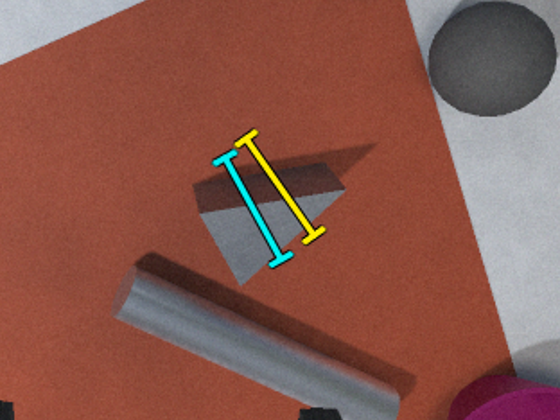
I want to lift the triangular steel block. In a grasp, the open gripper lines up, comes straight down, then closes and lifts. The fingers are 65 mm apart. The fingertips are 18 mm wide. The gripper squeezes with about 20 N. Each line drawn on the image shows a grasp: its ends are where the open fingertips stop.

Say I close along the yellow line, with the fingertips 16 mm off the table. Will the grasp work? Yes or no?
Yes
